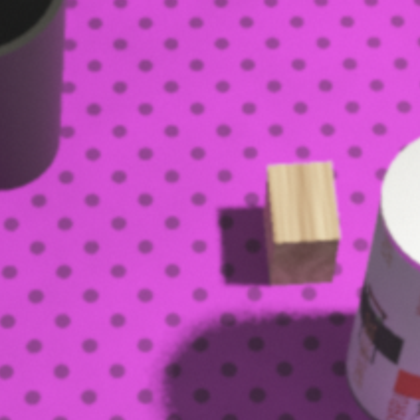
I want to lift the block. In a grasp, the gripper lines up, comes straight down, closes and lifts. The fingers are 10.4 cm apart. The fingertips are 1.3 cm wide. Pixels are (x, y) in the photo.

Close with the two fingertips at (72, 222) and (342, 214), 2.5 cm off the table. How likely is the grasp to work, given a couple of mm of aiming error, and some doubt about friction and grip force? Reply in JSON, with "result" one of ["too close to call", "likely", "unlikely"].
{"result": "too close to call"}
